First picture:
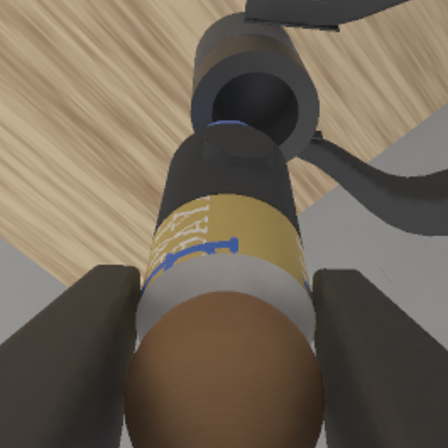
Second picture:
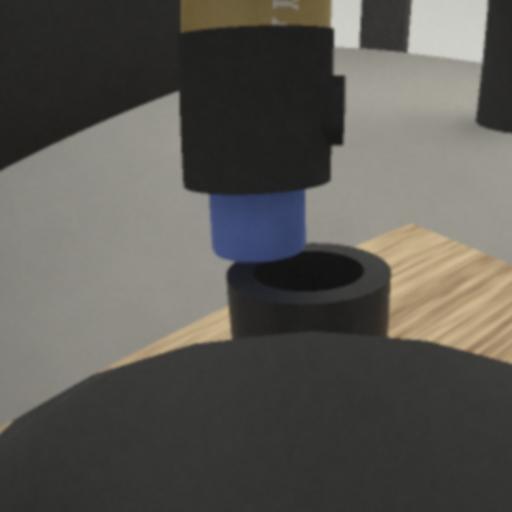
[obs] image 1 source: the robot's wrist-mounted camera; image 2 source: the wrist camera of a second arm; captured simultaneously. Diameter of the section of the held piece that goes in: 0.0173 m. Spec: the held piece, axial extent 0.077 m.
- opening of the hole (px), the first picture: x=255, y=114
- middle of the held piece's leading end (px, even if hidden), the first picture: x=228, y=153
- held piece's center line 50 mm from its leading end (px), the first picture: x=226, y=304
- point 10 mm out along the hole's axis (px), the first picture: x=258, y=132
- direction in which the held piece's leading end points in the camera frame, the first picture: [0.00, -0.43, 0.90]
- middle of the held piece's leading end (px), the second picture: x=259, y=248
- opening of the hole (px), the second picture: x=308, y=269
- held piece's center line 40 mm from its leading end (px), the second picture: x=256, y=27
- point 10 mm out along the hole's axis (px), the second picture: x=308, y=215
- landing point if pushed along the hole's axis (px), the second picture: x=259, y=260
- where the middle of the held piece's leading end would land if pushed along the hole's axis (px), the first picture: x=228, y=149
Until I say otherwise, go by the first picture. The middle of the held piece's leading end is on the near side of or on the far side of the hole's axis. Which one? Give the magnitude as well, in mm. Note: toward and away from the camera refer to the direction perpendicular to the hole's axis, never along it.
far side, 7.8 mm
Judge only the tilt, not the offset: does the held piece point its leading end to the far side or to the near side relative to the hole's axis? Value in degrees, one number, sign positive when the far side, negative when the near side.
0
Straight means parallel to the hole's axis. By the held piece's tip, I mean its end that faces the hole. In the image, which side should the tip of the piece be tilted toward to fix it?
Left
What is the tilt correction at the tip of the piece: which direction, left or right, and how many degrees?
Left, 2°
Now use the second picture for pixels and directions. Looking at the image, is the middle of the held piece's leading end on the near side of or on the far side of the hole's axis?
far side
